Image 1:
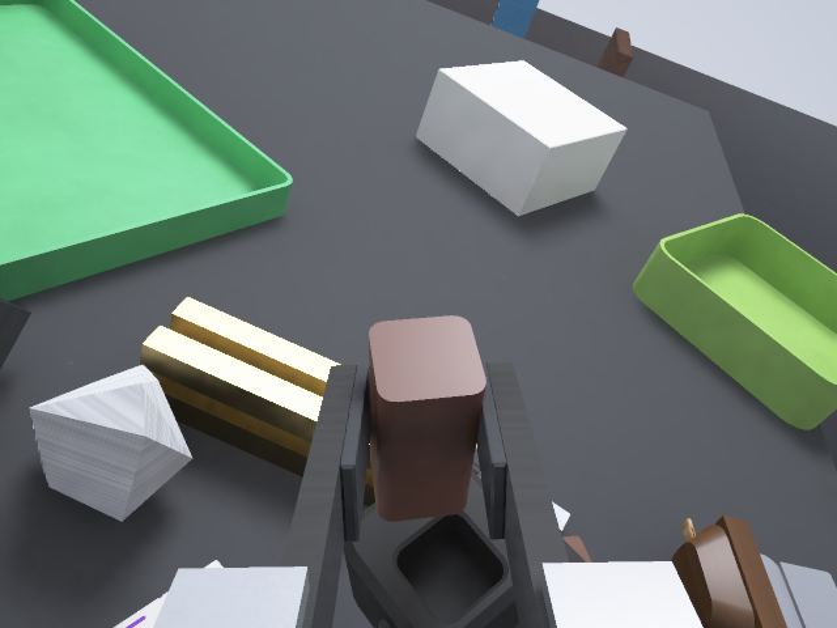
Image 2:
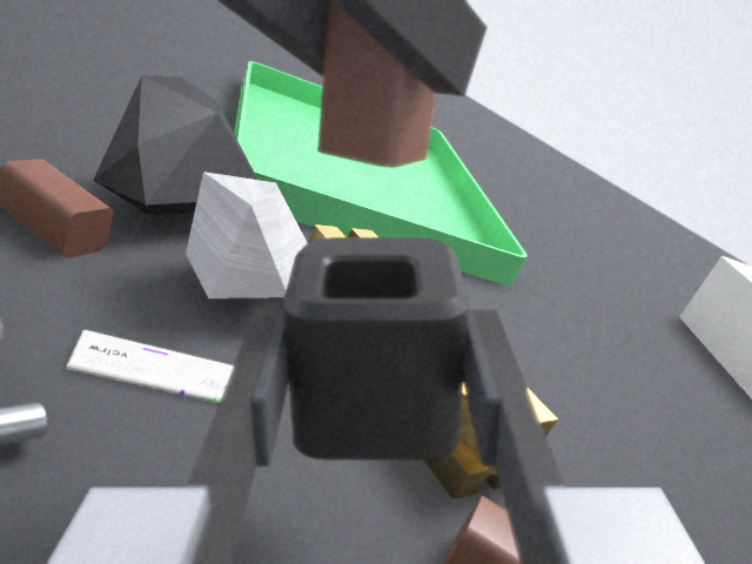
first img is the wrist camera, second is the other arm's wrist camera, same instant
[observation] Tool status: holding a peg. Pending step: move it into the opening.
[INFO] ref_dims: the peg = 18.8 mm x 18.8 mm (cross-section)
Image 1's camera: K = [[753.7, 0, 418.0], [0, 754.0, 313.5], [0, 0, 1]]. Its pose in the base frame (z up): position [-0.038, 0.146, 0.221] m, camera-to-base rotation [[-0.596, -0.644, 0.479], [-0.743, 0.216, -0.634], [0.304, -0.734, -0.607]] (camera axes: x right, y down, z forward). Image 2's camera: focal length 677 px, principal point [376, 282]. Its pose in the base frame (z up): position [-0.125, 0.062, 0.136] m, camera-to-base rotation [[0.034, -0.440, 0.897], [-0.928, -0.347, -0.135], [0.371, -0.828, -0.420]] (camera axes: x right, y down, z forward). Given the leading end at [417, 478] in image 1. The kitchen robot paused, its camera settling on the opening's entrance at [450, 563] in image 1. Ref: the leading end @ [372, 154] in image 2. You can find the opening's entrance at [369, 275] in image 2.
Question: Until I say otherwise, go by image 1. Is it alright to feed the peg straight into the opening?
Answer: Not yet. Tilt the peg's tail end 7.9 degrees towards the camera, pivoting on its leading end. Roll it 29.9 degrees counterclockwise, as seen from its tail end. Move the peg 8.4 mm right and 10.0 mm towards the camera. Then push it straight in.

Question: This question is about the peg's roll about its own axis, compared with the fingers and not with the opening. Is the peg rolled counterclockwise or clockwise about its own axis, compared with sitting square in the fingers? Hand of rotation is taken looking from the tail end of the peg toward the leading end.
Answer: Counterclockwise
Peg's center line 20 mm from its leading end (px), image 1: [421, 421]
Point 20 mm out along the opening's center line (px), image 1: [454, 531]
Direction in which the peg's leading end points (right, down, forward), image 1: [-0.04, 0.70, 0.71]
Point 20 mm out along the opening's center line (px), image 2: [369, 183]
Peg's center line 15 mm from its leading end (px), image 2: [380, 81]
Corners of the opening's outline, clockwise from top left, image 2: [326, 256], [413, 256], [418, 296], [320, 296]
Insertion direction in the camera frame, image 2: [0.00, 0.90, 0.44]
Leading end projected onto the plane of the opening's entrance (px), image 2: [373, 250]
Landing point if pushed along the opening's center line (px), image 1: [416, 518]

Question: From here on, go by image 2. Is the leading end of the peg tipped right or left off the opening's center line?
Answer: Left

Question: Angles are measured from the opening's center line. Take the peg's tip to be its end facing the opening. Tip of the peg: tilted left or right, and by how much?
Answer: Left by 6.4°

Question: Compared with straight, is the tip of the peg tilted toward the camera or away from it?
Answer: The tip is tilted 4.8° toward the camera.

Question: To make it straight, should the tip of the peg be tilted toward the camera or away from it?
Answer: The tip should be tilted 4.8° away from the camera.
